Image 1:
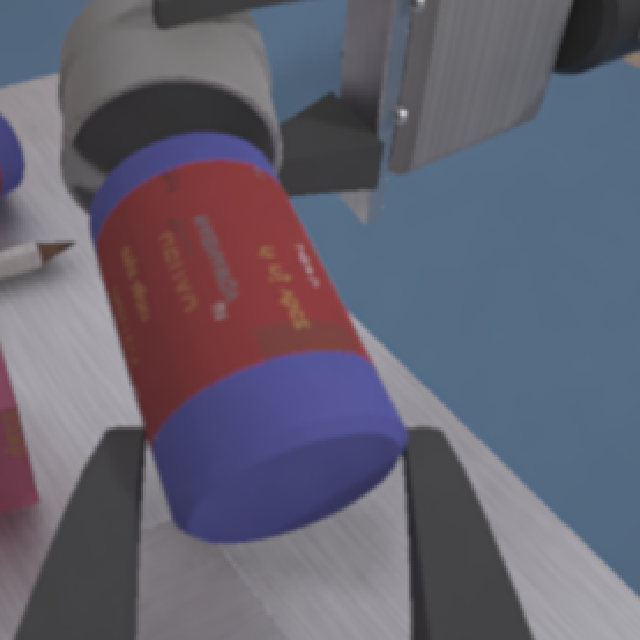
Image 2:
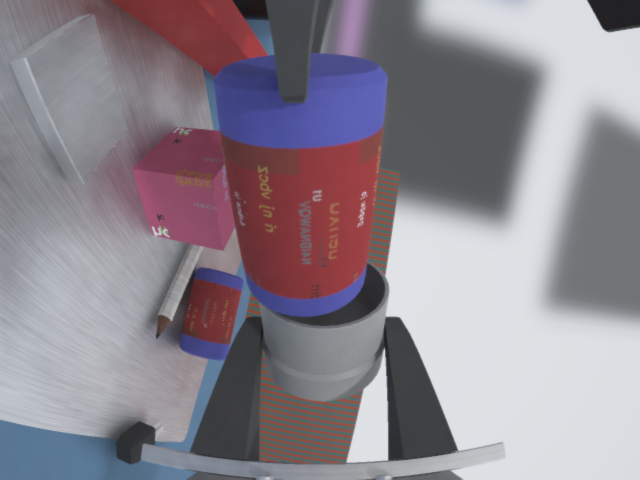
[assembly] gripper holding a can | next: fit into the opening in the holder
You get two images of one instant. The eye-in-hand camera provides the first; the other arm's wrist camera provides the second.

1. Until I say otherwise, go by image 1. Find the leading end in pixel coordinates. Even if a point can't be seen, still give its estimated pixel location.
(181, 203)

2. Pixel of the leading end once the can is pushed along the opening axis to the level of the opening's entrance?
(179, 185)

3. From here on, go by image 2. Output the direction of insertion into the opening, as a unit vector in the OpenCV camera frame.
[0.00, 0.87, 0.48]

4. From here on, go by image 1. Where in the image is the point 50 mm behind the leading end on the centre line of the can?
(262, 407)

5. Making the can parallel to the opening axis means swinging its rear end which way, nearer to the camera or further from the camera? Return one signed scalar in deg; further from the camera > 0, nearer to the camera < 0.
0

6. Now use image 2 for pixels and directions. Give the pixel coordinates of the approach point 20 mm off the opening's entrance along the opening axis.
(324, 231)

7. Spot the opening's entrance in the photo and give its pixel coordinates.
(323, 283)

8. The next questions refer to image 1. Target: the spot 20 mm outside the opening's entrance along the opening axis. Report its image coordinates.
(179, 238)

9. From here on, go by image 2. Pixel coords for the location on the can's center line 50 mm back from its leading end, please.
(301, 128)

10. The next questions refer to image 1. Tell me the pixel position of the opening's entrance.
(172, 165)

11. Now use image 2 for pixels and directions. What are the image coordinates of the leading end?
(305, 273)

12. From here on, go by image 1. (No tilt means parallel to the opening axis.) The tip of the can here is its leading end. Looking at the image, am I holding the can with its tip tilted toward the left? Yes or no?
Yes

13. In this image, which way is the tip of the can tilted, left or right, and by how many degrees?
Left, 11 degrees

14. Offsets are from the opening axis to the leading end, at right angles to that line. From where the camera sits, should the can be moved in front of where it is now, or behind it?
in front

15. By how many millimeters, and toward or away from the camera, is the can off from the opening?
6 mm away from the camera.

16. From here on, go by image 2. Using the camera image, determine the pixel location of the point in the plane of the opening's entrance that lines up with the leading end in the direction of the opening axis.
(305, 285)

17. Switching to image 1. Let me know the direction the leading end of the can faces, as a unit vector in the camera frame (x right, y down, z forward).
[-0.33, -0.73, 0.60]
